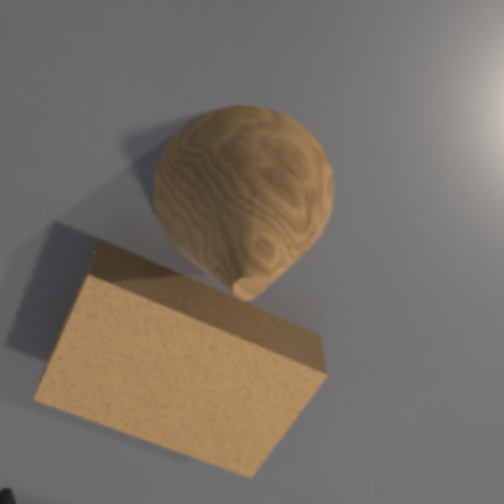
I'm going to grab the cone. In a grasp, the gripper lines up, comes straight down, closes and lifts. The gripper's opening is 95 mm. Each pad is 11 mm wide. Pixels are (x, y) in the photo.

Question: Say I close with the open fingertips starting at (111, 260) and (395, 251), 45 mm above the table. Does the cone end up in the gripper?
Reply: Yes
